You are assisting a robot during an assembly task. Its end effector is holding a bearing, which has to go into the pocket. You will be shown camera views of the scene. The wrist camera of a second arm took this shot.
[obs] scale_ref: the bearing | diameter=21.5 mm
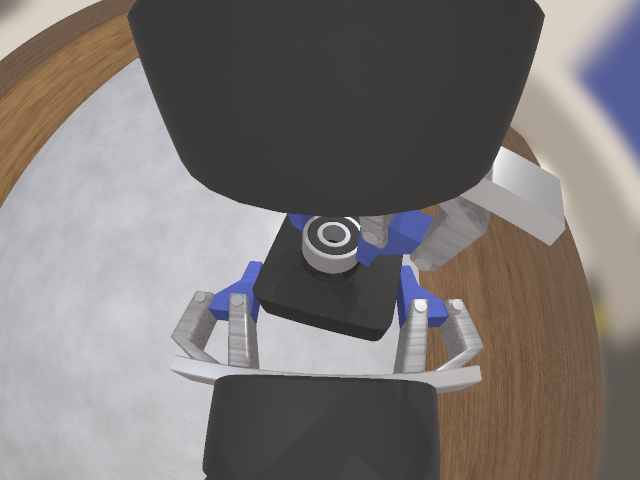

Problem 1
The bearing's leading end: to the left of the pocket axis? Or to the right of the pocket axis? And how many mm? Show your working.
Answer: Leading end at (331, 248), pocket at (331, 254)
Gap along the axis ≈ 4.0 mm
Pushed straight in, it lands at (331, 254)
Its miss has a component of 0.1 px to the right
Scale that way ≈ 2.64 px/mm
Offset = 0.1 / 2.64 = 0.0 mm
=> 0.0 mm
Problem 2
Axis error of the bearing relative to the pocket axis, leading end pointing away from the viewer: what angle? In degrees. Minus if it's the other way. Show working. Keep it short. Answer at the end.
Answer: Leading end at (331, 248)
10 mm back along its center line: (334, 230)
If it were straight, that would be at (331, 232)
The difference has a component of 1.9 px away from the viewer
At about 2.38 px/mm, that's 1.9 / 2.38 = 0.8 mm
Its back end leans asin(0.8 / 10) = 5° that way, so its leading end points toward the viewer
=> -5
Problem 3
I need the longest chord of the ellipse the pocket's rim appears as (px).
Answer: 58
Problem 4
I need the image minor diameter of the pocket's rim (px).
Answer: 50
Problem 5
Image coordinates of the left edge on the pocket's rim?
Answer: (302, 254)
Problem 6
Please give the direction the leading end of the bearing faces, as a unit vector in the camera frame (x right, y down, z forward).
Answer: [-0.07, 0.64, 0.77]
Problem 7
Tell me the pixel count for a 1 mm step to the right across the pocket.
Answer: 2.6
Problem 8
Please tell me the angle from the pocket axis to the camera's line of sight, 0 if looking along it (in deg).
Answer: 32
